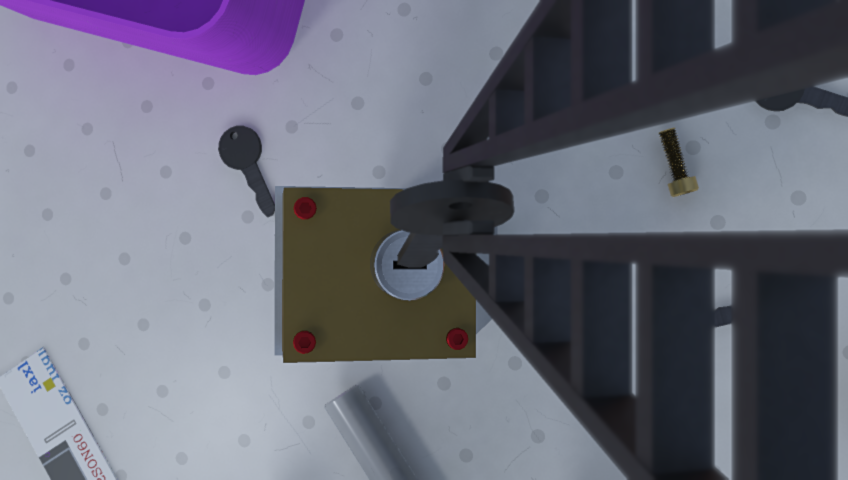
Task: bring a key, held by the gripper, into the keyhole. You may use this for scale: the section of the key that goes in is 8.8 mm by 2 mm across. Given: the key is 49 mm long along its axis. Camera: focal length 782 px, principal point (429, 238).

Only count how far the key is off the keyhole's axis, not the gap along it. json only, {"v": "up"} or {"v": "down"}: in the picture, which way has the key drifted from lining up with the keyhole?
{"v": "up"}

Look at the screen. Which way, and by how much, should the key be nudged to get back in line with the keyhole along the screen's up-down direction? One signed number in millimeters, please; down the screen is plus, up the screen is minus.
+1.4 mm

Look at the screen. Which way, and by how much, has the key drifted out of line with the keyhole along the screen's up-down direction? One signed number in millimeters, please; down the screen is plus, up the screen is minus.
-1.4 mm

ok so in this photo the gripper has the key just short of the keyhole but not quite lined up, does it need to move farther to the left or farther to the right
farther to the right

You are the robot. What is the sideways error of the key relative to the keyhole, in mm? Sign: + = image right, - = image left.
-3.9 mm

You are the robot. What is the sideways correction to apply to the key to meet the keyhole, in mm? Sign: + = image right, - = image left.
+3.9 mm

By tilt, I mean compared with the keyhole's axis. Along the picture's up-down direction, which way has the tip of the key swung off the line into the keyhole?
Downward

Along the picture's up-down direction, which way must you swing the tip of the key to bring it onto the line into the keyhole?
Upward

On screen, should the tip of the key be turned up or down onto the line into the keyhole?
up
